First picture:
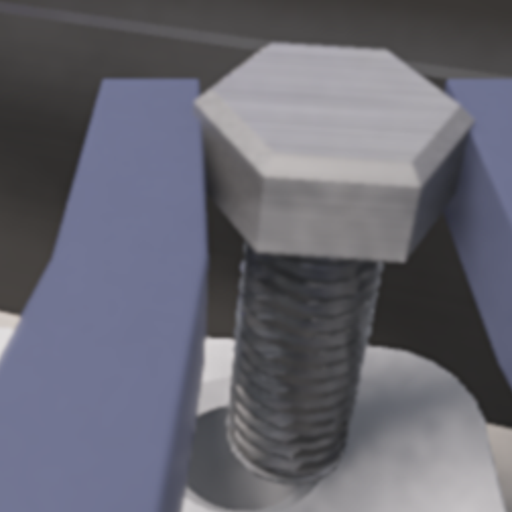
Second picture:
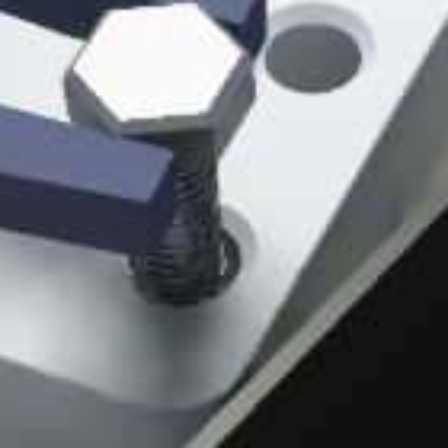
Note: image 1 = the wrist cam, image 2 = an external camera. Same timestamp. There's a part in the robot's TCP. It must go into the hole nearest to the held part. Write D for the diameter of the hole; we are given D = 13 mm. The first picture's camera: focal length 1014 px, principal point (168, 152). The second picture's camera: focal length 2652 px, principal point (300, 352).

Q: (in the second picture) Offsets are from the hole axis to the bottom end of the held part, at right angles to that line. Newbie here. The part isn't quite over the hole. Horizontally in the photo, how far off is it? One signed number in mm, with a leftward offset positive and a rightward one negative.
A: +1.7 mm
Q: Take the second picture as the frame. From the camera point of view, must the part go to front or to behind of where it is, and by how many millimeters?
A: To behind, 4.1 mm
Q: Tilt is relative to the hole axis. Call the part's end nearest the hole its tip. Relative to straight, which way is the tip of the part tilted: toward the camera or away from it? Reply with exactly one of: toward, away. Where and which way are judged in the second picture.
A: away
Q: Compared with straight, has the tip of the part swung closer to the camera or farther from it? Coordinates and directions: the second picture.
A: farther
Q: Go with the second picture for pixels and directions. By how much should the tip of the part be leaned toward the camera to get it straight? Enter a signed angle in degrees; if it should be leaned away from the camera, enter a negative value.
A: 2°
